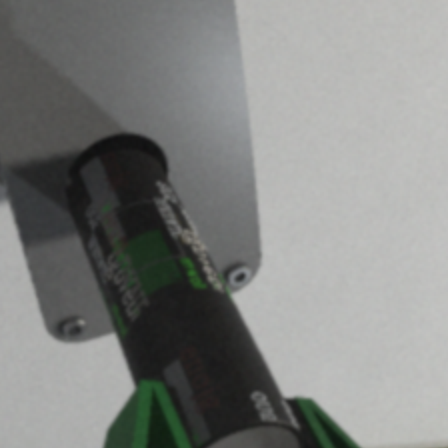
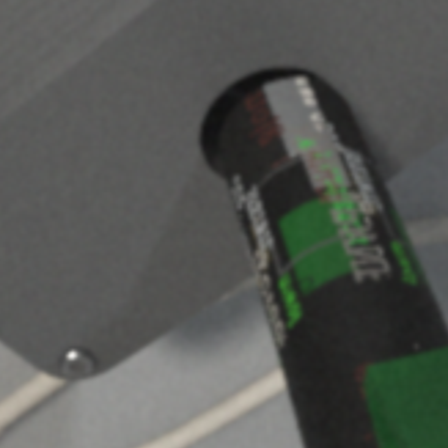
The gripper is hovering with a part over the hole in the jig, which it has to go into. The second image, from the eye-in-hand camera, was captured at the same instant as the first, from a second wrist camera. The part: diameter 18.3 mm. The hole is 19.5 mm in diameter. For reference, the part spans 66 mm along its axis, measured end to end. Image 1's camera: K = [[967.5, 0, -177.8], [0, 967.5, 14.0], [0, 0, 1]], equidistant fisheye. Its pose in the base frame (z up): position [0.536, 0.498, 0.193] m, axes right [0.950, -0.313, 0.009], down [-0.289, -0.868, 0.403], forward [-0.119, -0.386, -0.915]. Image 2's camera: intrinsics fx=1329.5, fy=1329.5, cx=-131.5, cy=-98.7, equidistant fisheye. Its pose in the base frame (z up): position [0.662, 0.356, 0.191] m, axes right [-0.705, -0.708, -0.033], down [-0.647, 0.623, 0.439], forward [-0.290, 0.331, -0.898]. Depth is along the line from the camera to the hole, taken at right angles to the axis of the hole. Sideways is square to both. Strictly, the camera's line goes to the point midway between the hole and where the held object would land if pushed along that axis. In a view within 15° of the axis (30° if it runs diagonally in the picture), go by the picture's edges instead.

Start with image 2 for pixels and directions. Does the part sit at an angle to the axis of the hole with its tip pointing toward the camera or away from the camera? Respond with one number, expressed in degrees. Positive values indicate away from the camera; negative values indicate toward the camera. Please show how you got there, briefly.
If it were straight, the part would be seen about 39° from end-on
It's seen about 39° from end-on
Its back end leans 39 - 39 = 0°
Final answer: 0

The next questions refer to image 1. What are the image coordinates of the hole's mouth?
(117,179)

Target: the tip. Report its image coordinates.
(116,191)

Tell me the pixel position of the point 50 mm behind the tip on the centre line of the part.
(205,390)

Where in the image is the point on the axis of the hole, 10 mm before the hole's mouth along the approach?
(132,211)

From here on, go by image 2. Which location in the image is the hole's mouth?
(272,129)

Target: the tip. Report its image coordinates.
(285,135)

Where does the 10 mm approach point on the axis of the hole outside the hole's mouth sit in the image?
(289,175)

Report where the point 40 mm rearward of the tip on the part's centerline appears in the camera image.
(366,353)

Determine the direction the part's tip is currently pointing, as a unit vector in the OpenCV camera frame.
[0.03, -0.44, 0.90]

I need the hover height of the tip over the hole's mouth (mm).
1.7 mm

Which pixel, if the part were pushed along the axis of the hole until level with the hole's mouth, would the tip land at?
(282,127)

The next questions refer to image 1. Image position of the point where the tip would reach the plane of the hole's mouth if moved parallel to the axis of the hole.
(114,186)

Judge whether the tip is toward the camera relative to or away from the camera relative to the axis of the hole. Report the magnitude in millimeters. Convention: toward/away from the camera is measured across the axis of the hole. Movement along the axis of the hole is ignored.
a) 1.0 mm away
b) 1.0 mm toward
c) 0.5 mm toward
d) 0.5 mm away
a
